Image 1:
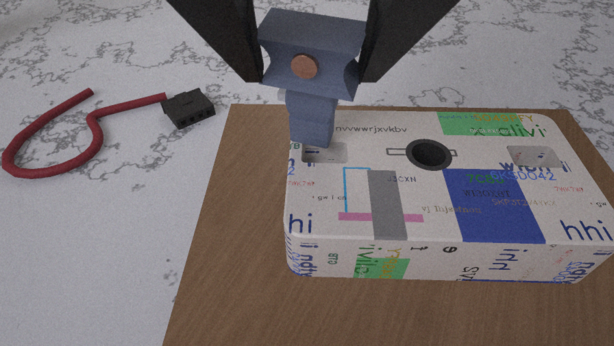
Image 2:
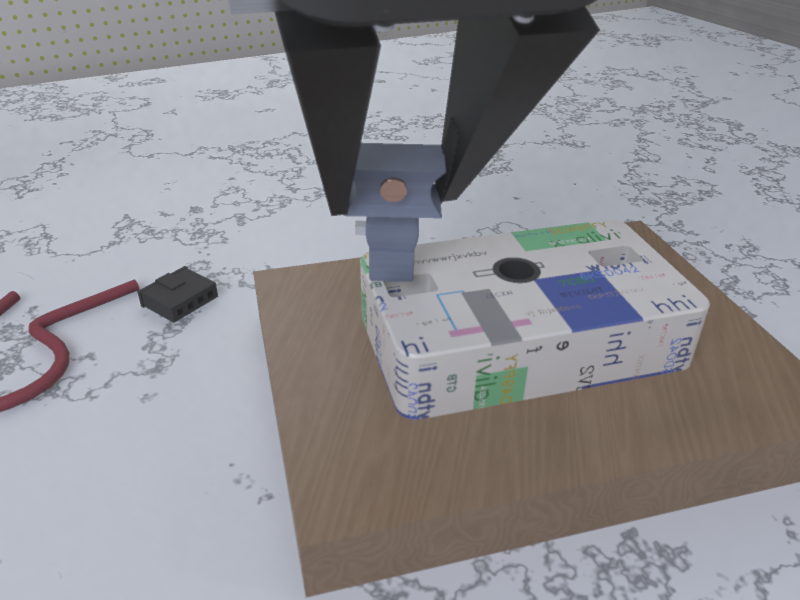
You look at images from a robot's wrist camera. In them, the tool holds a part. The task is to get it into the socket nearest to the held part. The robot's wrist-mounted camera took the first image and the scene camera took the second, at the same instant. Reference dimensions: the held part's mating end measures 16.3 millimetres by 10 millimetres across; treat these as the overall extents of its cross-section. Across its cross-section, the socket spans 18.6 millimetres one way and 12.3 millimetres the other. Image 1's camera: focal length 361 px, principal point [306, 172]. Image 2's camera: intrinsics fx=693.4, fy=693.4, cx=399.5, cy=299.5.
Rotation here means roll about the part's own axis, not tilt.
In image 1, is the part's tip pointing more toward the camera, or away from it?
away
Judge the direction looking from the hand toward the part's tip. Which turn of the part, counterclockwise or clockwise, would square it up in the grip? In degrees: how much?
counterclockwise, 17°
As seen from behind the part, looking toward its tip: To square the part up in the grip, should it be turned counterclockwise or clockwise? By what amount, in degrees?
counterclockwise, 17°
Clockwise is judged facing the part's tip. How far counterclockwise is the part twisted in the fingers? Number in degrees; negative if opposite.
17
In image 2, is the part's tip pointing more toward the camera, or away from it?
away
